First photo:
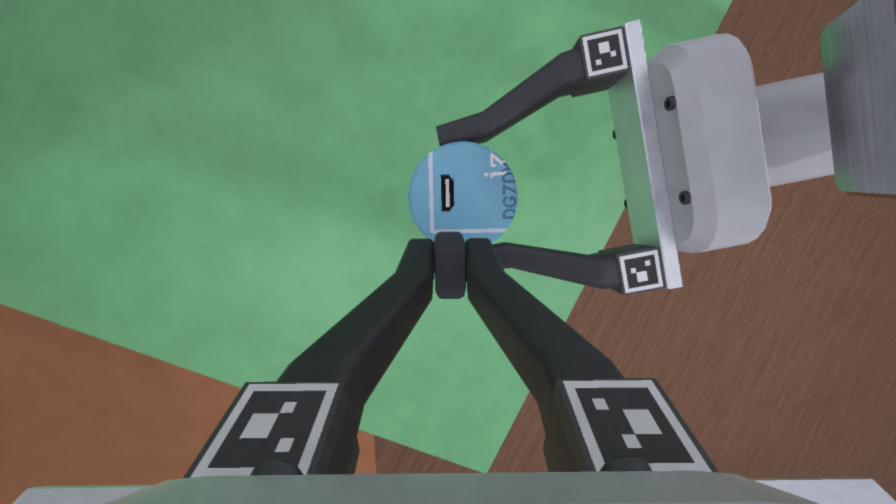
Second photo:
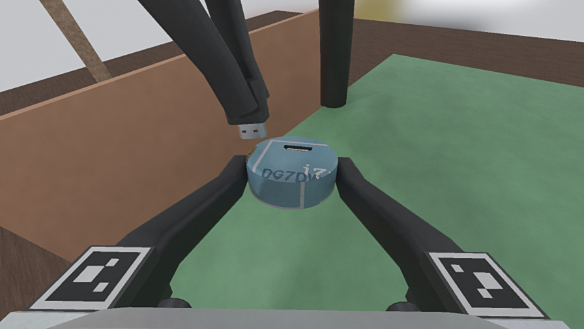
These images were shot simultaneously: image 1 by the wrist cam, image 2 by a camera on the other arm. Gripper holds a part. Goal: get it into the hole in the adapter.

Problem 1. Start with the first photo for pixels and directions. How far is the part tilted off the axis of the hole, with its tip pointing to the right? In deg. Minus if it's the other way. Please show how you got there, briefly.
Tip at (448, 252)
20 mm back along its center line: (449, 265)
If it were straight, that would be at (448, 257)
The difference has a component of 1.2 px to the right
At about 2.96 px/mm, that's 1.2 / 2.96 = 0.4 mm
Its back end leans asin(0.4 / 20) = 1° that way, so its tip points to the left
Answer: -1
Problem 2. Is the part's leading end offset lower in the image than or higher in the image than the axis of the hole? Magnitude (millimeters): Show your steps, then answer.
Tip at (448, 252), hole at (447, 192)
Gap along the axis ≈ 4.0 mm
Pushed straight in, it lands at (448, 251)
Its miss has a component of 58.3 px toward the bottom of the picture
Scale that way ≈ 2.47 px/mm
Offset = 58.3 / 2.47 = 23.6 mm
Answer: 23.6 mm lower
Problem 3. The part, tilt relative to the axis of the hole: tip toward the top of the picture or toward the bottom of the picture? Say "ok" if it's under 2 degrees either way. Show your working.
Tip at (448, 252)
20 mm back along its center line: (449, 265)
If it were straight, that would be at (448, 257)
The difference has a component of 8.1 px toward the bottom of the picture
At about 2.94 px/mm, that's 8.1 / 2.94 = 2.8 mm
Its back end leans asin(2.8 / 20) = 8° that way, so its tip points toward the top of the picture
Answer: up
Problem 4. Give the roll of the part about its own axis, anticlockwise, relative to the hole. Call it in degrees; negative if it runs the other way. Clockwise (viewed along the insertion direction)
0
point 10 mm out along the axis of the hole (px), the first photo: (447, 190)
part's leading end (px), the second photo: (253, 137)
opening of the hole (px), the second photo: (297, 148)
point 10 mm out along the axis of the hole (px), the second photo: (298, 130)
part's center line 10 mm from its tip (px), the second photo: (248, 118)
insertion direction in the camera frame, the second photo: [-0.01, 0.87, 0.49]
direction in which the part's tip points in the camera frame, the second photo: [0.13, 0.87, 0.48]
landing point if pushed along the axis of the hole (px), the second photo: (253, 144)
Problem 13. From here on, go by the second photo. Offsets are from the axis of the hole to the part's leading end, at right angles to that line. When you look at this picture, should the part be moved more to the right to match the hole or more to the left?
right
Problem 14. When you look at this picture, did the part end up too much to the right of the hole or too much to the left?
left
